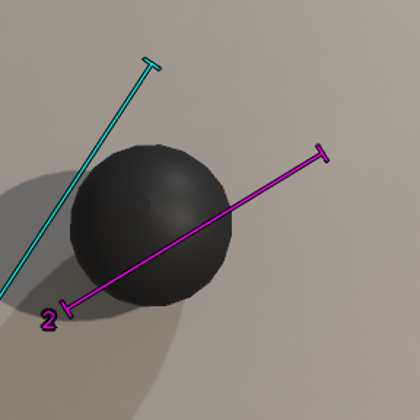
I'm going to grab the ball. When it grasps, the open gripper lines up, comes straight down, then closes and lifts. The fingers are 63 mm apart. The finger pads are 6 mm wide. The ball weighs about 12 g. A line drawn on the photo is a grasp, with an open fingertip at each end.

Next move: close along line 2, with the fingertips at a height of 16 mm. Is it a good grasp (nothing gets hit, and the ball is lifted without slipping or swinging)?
Yes.
